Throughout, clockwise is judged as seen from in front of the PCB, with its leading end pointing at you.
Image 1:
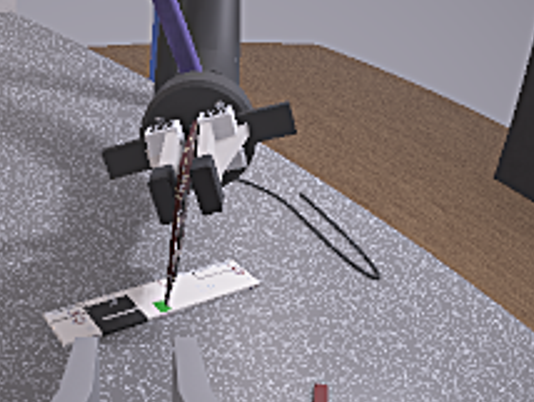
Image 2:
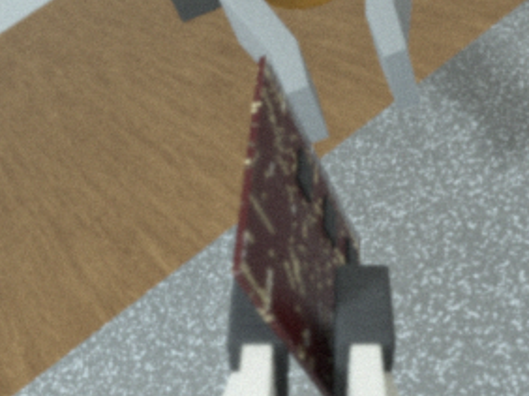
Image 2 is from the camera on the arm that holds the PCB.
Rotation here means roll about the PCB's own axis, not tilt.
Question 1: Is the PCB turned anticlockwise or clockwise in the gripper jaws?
Clockwise
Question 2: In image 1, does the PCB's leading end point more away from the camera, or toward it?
Toward
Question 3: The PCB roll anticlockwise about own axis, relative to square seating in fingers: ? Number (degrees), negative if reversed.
-22
